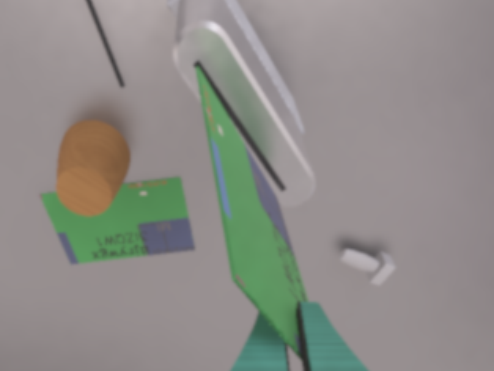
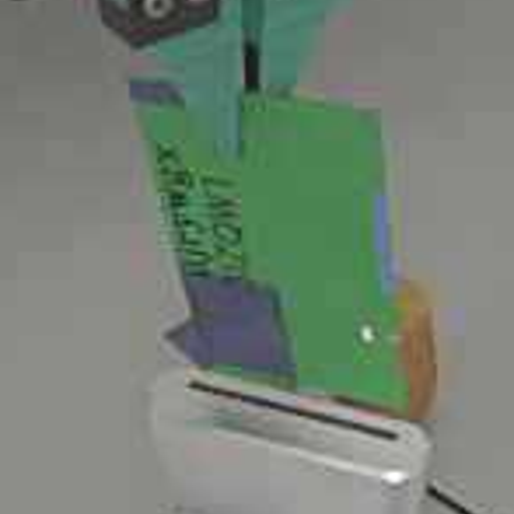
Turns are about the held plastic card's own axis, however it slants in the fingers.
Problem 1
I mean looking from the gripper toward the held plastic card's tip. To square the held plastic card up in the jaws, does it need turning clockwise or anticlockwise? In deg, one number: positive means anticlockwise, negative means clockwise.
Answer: -29.8
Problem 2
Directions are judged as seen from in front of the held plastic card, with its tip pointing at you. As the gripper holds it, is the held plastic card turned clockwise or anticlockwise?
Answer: clockwise
